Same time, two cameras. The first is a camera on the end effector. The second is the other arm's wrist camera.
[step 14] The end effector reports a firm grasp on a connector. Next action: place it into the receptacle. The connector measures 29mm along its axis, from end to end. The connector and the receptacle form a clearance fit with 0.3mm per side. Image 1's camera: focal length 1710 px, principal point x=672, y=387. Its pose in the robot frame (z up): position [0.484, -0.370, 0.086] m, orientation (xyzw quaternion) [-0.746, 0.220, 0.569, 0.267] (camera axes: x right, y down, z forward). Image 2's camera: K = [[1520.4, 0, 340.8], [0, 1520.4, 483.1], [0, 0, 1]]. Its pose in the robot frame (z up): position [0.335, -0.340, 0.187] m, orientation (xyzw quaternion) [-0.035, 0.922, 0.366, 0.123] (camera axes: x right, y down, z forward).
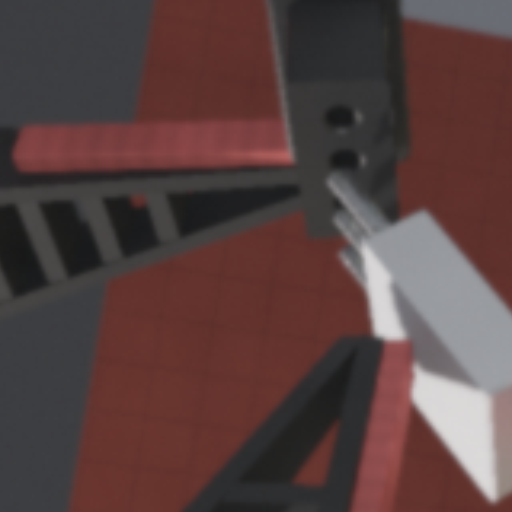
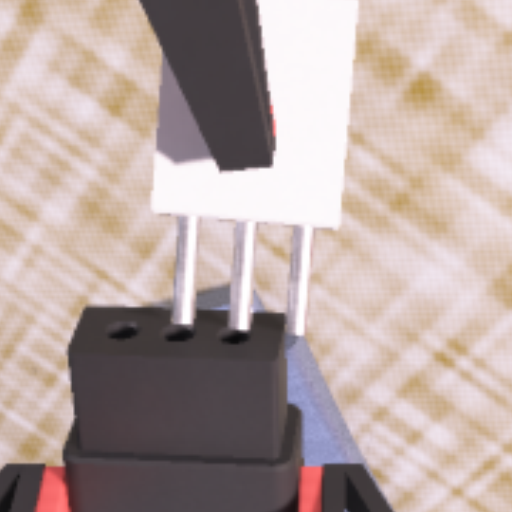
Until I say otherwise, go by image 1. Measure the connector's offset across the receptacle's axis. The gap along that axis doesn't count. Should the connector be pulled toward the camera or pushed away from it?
pulled
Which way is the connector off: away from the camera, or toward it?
away
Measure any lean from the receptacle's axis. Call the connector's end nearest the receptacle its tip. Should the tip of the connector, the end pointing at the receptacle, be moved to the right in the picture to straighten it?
Yes
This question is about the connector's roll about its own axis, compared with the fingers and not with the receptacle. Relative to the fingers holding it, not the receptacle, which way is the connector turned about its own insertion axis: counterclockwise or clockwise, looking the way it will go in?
Clockwise
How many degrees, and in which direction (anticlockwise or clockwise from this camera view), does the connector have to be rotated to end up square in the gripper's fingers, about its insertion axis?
2°, anticlockwise
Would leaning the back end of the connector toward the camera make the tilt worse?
No
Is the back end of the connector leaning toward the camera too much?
No
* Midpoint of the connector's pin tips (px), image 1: x=344, y=215
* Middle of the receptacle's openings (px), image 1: x=346, y=162
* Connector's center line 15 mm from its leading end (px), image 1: x=432, y=324
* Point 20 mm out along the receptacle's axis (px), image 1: x=352, y=332
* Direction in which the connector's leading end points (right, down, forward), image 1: [-0.59, -0.68, 0.44]
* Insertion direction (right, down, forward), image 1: [-0.14, -0.77, 0.62]
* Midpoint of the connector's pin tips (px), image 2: x=239, y=328
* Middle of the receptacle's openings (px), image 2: x=178, y=332
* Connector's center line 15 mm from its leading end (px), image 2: x=252, y=158
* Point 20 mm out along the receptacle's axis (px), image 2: x=164, y=122
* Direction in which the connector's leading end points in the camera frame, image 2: [-0.09, 0.99, 0.14]
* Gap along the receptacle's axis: 1 mm
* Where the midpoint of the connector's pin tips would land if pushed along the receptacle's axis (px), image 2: x=239, y=338
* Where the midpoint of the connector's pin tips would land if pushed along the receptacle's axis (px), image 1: x=344, y=207
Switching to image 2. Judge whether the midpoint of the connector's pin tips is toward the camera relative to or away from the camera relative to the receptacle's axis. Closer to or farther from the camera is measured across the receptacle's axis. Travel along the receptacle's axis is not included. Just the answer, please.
Toward
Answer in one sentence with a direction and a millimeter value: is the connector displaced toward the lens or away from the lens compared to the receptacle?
It is displaced 1 mm toward the lens.
